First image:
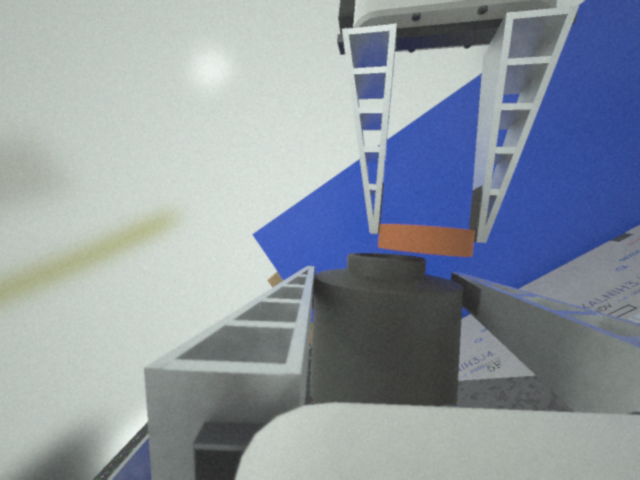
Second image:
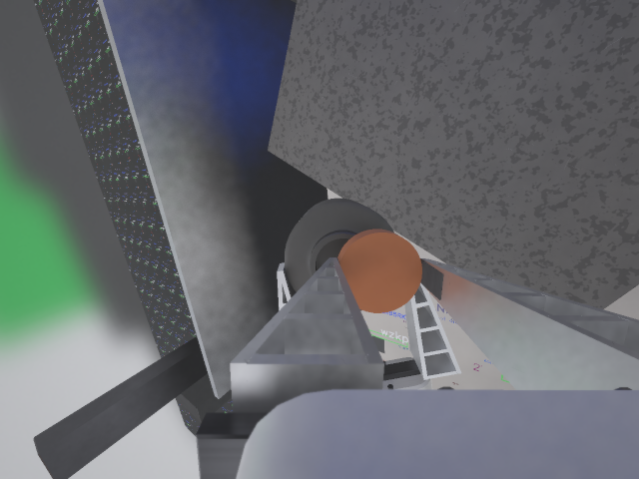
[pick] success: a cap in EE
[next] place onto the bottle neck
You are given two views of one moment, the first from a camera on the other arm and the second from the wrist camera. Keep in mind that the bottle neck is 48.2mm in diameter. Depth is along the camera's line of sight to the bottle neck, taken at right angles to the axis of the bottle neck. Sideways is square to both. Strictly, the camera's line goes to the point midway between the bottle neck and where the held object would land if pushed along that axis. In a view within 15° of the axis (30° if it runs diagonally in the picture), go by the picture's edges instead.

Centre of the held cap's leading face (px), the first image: (422, 251)
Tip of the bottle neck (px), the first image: (385, 255)
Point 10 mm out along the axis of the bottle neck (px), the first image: (386, 239)
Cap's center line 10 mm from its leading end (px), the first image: (423, 235)
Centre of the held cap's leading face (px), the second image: (375, 267)
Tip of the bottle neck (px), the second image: (343, 265)
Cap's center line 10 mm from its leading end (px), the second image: (378, 271)
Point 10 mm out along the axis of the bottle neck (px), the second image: (344, 270)
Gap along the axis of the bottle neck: 4 mm
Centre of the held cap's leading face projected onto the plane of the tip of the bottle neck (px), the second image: (374, 265)
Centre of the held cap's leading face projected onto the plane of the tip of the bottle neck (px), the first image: (421, 257)
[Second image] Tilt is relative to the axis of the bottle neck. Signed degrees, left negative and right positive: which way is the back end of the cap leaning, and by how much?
+2.3°
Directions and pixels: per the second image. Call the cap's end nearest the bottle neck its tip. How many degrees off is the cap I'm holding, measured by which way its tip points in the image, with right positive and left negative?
-2.3°
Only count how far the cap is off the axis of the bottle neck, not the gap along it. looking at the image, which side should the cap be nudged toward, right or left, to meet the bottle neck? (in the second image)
left
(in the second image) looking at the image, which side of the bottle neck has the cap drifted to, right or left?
right
